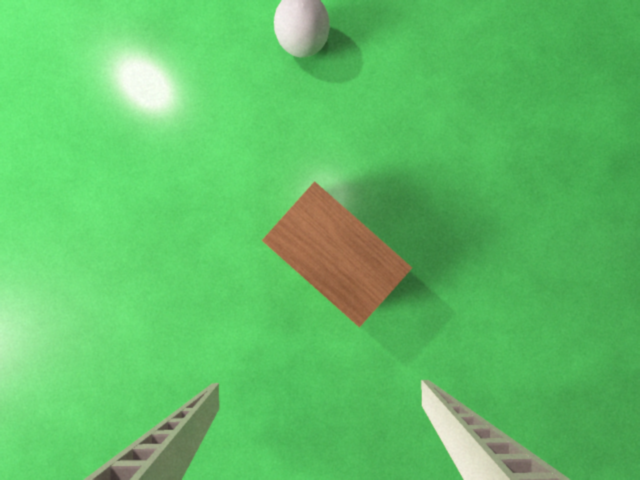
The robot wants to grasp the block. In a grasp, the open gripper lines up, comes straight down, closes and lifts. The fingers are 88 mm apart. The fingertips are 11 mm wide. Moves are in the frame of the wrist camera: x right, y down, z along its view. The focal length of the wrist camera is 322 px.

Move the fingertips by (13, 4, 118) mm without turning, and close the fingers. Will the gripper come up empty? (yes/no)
yes

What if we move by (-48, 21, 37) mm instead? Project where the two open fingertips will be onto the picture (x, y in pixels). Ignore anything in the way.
(152, 401) and (312, 399)

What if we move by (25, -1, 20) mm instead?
(283, 374) and (460, 371)

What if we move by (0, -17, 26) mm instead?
(234, 337) and (405, 335)

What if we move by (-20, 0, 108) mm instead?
(237, 327) and (352, 326)

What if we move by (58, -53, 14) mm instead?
(349, 270) and (532, 268)

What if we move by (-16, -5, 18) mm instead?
(198, 368) and (377, 365)

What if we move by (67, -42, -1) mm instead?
(374, 300) and (579, 297)

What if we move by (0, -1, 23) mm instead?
(233, 371) and (407, 368)
